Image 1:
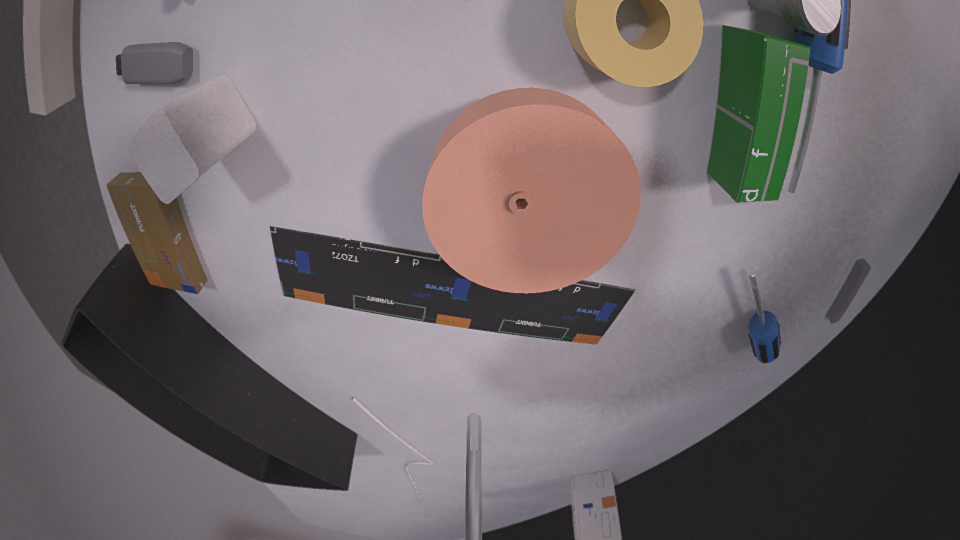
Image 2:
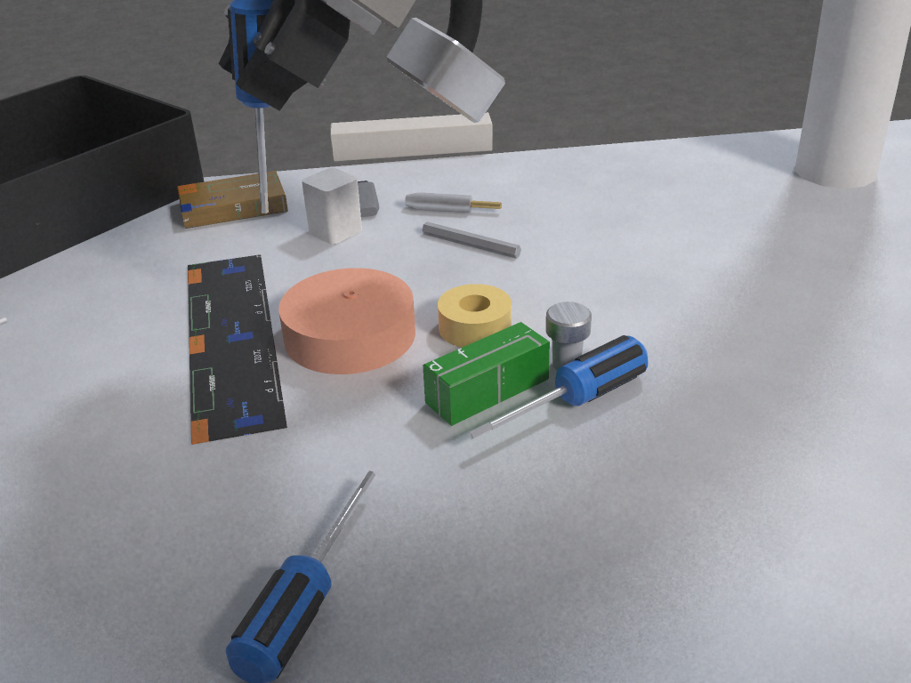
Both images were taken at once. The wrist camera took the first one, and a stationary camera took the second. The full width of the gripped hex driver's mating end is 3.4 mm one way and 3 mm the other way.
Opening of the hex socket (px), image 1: (521, 203)
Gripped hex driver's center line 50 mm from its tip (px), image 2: (258, 101)
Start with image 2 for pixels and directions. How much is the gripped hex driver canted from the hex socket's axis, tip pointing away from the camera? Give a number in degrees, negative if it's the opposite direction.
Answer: -1
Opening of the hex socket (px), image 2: (350, 293)
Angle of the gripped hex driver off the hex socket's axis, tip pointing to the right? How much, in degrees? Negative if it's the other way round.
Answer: -5
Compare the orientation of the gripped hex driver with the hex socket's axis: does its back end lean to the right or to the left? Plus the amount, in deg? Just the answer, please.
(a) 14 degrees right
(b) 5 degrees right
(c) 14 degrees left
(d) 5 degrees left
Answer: b
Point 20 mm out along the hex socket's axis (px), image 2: (346, 255)
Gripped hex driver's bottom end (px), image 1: (474, 416)
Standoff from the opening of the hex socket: 44.7 mm
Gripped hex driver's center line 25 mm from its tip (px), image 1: (473, 515)
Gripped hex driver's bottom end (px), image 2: (264, 212)
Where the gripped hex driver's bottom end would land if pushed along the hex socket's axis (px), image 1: (475, 287)
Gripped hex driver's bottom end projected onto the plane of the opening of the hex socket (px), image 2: (278, 298)
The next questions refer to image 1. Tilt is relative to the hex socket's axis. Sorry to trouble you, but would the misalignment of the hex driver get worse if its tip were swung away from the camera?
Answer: Yes
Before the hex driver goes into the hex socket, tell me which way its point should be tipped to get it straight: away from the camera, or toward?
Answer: Toward
